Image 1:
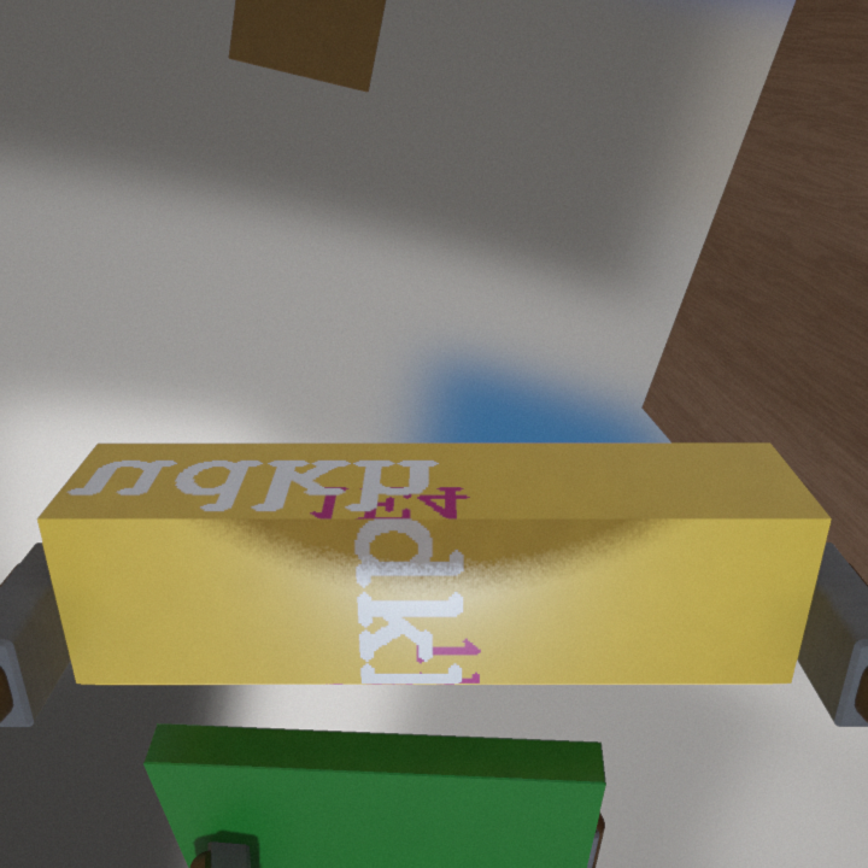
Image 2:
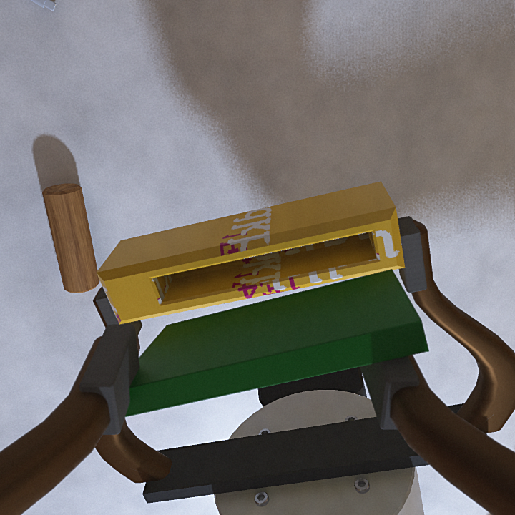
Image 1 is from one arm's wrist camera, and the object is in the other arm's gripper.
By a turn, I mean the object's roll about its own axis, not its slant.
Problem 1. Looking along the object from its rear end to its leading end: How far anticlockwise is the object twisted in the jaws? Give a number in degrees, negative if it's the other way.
16

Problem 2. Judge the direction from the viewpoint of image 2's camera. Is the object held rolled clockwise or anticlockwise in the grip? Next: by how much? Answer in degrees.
16° anticlockwise

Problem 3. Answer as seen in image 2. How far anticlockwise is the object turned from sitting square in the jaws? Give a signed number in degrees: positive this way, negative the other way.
16

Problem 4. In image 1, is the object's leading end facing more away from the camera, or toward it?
toward

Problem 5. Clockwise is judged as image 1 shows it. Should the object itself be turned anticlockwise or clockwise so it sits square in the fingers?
anticlockwise
